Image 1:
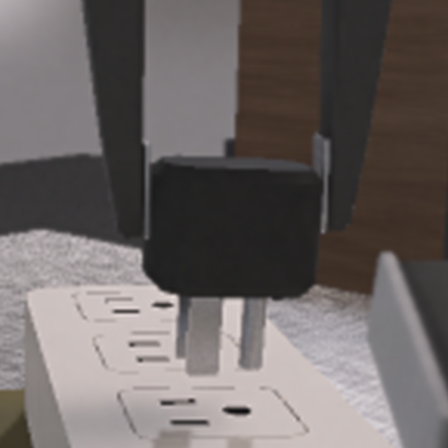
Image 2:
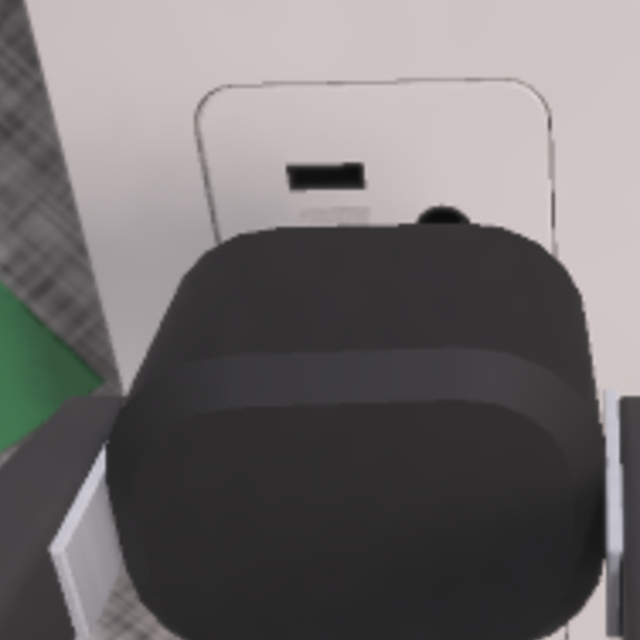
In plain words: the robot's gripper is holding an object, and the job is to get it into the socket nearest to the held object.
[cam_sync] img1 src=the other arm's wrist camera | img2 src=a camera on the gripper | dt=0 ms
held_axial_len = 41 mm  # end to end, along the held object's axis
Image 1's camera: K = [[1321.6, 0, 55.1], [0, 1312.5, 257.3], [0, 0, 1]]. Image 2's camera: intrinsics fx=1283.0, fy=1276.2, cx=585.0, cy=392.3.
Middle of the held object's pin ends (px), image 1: (220, 367)
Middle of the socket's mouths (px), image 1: (208, 411)
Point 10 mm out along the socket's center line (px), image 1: (210, 364)
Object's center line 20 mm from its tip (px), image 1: (227, 269)
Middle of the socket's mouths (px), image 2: (385, 234)
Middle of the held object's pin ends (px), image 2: (398, 274)
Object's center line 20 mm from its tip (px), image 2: (383, 379)
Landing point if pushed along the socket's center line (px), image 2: (407, 232)
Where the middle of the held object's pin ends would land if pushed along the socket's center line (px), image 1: (219, 410)
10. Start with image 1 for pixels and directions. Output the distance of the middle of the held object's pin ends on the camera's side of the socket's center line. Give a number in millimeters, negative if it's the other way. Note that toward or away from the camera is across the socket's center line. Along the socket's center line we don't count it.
-0.6
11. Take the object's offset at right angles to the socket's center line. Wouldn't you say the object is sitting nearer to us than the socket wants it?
No
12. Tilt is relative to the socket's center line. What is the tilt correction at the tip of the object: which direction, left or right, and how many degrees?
Right, 2.0°
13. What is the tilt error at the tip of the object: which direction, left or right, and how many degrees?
Left, 2.0°
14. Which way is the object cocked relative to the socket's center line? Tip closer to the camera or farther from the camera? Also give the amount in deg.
2.4° closer
